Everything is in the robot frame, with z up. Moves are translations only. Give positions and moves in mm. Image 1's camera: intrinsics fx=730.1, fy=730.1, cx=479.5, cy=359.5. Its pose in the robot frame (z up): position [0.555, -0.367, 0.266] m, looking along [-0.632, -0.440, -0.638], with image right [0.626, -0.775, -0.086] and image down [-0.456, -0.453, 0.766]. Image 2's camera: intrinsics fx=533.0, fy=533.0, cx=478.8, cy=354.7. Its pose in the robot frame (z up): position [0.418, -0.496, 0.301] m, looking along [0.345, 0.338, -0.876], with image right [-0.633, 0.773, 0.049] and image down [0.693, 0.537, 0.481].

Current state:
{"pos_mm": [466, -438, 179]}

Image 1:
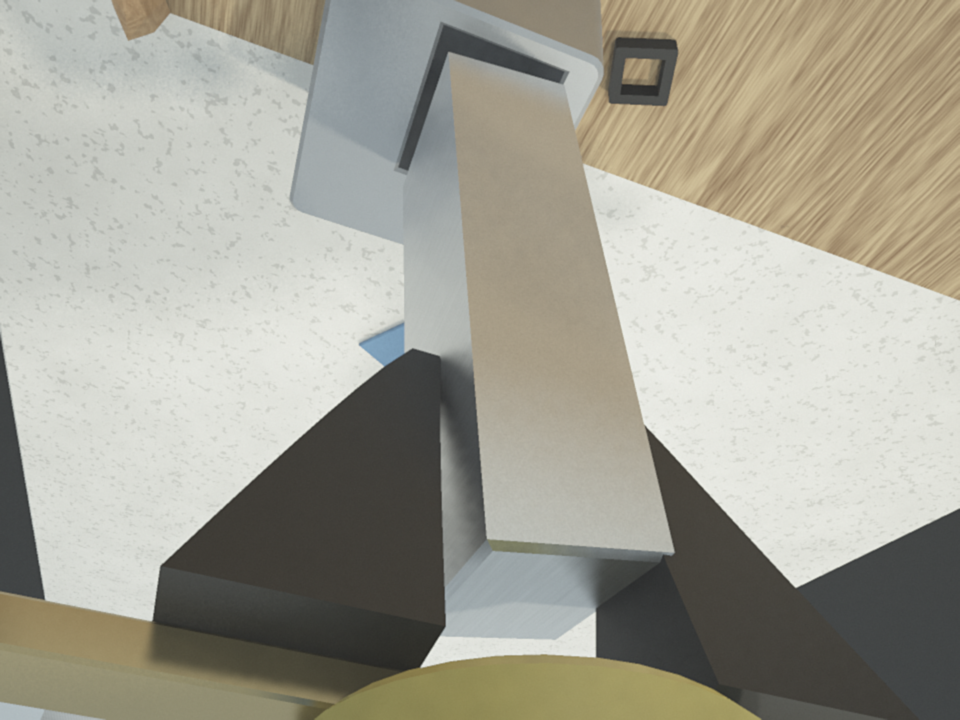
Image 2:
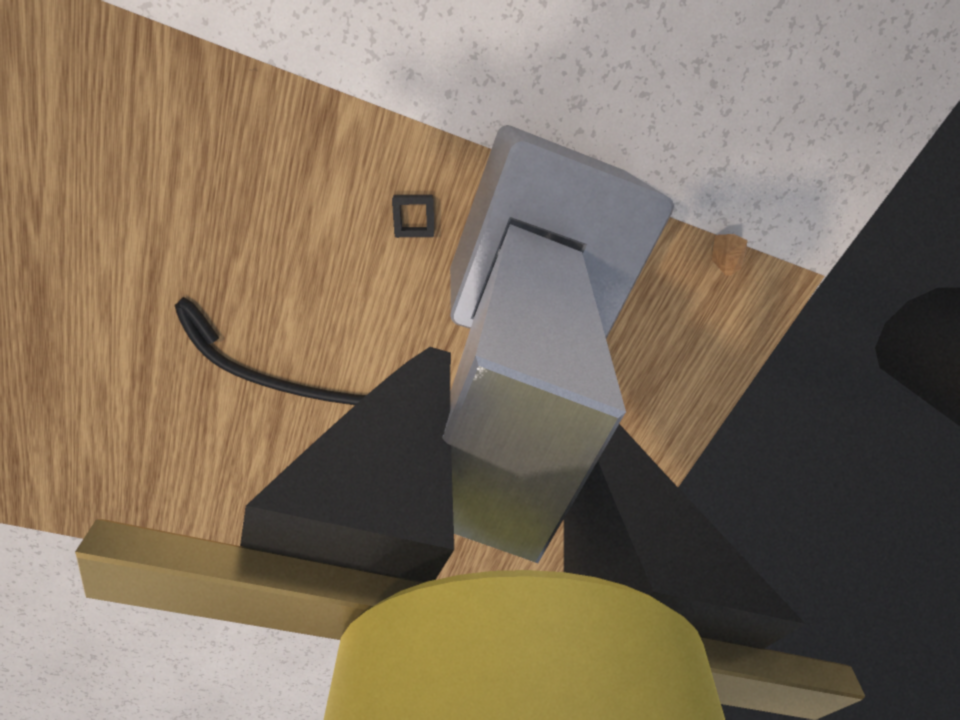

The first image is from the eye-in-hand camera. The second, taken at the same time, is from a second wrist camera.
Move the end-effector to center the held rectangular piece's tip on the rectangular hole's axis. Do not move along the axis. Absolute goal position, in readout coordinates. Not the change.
[466, -437, 179]
